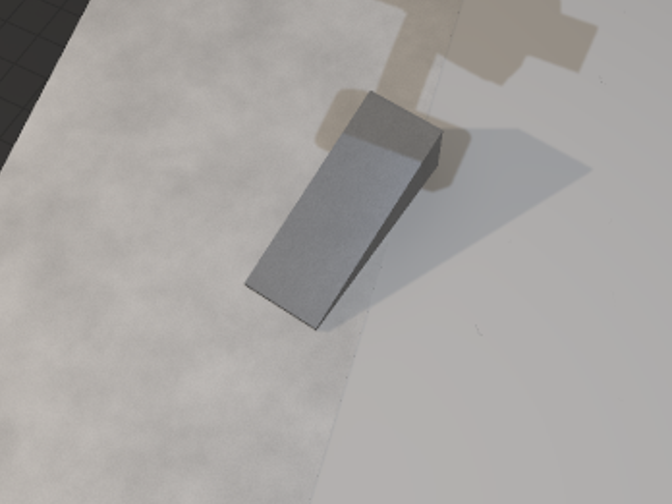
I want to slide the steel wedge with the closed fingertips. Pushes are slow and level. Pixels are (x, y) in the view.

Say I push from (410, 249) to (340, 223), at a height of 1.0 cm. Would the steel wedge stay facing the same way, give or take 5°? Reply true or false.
false
